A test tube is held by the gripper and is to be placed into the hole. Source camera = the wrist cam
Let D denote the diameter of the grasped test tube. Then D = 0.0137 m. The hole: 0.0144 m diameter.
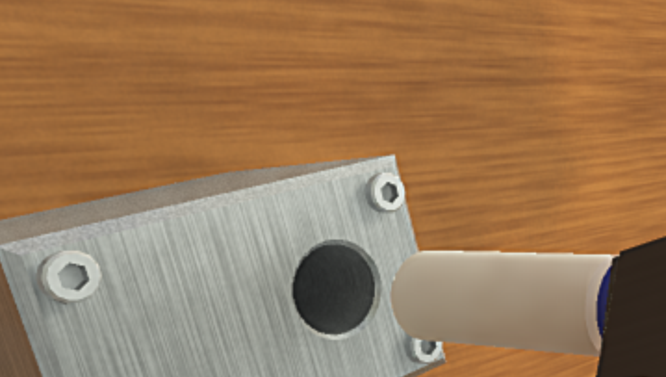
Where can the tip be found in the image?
x=423, y=295
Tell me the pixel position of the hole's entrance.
x=338, y=289
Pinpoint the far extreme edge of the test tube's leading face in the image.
x=454, y=295
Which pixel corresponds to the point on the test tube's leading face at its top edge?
x=425, y=254
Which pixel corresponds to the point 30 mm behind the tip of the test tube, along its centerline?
x=575, y=304
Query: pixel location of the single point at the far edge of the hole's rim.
x=377, y=290
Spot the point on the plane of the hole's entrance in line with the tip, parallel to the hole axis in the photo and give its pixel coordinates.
x=362, y=293
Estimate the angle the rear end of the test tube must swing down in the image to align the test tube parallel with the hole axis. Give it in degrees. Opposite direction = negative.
-2
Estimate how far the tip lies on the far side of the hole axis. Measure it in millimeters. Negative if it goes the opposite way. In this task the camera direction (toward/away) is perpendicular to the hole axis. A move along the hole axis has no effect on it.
4.4
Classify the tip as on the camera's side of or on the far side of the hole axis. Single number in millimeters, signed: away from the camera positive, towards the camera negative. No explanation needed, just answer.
4.4
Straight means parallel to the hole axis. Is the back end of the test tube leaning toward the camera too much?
No
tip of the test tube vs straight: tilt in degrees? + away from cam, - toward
-3°
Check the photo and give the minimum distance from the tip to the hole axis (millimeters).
4.4 mm
